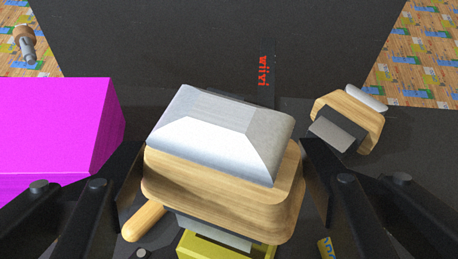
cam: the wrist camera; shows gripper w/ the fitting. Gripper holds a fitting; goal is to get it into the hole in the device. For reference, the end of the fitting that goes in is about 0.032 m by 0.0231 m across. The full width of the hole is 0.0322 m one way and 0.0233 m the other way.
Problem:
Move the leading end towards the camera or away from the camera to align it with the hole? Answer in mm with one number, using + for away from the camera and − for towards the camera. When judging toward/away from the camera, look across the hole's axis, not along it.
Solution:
-1
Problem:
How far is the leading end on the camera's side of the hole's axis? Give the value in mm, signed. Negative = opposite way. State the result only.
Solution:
-1
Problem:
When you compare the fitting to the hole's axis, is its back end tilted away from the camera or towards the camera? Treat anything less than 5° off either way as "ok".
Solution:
ok
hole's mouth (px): (237, 225)
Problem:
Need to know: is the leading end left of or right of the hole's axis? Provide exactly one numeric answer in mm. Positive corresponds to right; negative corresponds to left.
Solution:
-6
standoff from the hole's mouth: 8 mm
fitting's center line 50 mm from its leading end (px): (222, 155)
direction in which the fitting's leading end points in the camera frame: [-0.01, 0.60, 0.80]
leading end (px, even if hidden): (223, 216)
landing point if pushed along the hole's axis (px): (223, 223)
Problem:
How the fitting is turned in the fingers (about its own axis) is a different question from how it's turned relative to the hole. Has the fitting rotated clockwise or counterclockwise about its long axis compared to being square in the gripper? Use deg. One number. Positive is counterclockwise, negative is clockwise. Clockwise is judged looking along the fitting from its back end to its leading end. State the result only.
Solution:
-22.7
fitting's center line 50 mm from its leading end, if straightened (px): (222, 155)
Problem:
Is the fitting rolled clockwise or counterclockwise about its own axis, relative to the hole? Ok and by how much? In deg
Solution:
counterclockwise, 0.3°
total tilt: 0.0°
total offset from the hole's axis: 6 mm
